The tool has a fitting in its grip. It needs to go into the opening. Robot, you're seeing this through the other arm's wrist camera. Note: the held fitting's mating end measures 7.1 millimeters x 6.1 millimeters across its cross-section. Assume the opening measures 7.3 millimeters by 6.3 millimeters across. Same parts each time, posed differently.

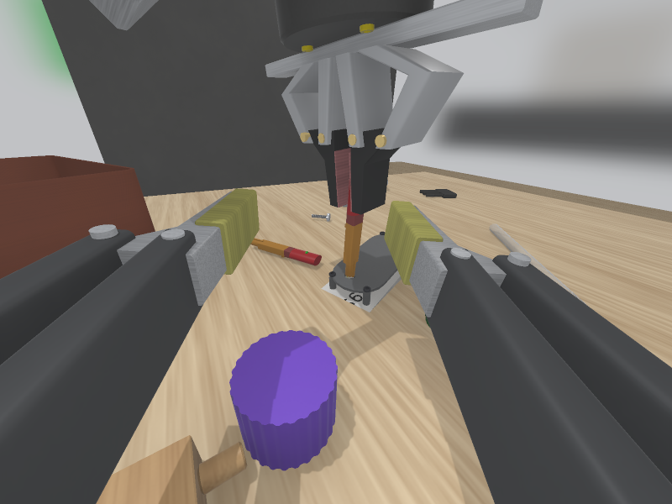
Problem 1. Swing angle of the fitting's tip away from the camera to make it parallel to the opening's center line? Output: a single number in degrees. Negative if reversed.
-3

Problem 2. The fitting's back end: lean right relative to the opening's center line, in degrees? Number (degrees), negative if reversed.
4

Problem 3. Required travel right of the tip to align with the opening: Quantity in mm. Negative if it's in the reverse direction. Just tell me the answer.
0.0

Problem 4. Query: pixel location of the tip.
(349, 274)

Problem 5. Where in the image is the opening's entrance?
(349, 275)

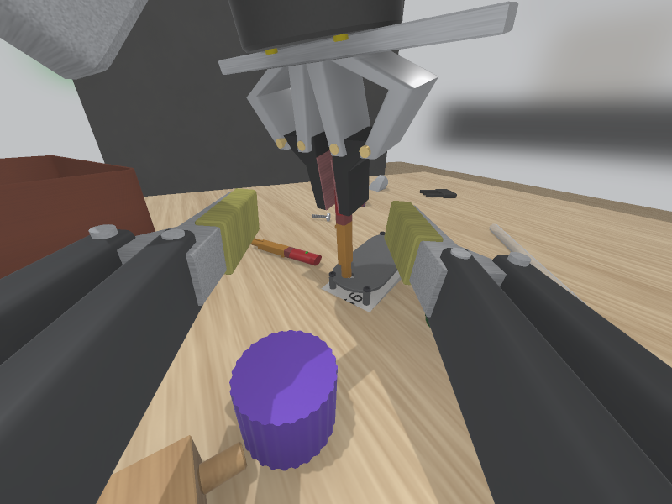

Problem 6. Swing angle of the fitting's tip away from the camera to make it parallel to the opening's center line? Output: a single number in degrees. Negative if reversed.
0

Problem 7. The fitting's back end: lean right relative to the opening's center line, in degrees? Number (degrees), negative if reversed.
-1

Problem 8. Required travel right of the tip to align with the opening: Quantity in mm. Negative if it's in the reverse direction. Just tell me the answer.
2.3

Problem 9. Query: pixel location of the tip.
(345, 275)

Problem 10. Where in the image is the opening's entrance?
(349, 275)

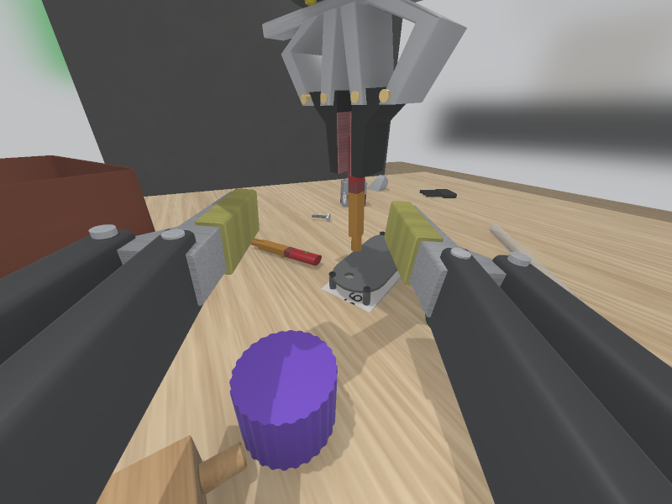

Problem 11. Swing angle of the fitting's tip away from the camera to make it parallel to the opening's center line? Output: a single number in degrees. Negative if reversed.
0

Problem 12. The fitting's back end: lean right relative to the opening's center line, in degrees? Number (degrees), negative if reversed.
0

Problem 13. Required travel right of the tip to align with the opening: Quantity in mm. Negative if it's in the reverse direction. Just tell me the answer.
-4.3

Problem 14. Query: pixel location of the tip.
(355, 249)

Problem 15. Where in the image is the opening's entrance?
(349, 275)
